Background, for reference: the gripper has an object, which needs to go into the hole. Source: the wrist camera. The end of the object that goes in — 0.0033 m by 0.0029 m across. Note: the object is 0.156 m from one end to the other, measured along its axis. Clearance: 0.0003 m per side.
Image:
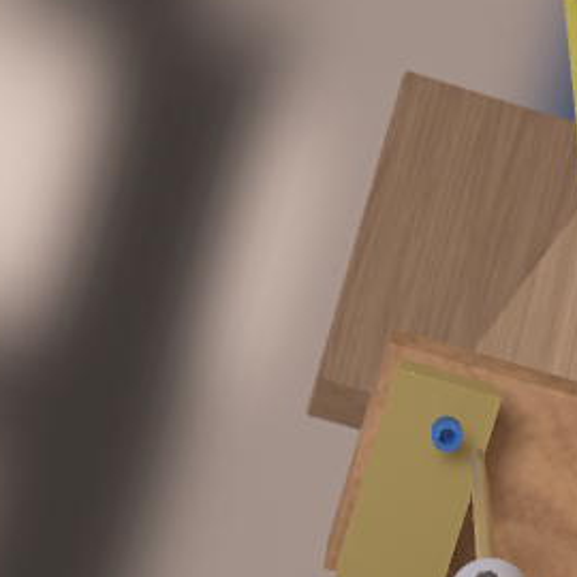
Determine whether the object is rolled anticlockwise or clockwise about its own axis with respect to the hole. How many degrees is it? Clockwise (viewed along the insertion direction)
Hard to tell from this view: somewhere between 13° clockwise and 21° anticlockwise. I'd look again from closer, or from another side.
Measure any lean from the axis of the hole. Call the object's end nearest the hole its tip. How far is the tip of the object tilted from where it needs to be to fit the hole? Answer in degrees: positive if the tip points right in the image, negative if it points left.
+2°
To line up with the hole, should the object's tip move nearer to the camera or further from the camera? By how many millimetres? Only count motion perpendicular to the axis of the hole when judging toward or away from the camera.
Nearer, 5 mm
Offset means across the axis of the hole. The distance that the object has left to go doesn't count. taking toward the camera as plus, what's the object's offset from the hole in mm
-5 mm
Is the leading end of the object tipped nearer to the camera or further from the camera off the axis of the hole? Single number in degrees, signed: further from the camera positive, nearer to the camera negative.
1
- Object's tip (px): [477, 454]
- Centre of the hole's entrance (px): [447, 436]
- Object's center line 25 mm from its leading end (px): [480, 488]
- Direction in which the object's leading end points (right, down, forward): [0.00, -0.18, 0.98]
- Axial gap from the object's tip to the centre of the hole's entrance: 0 mm
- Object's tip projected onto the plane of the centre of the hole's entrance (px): [477, 453]
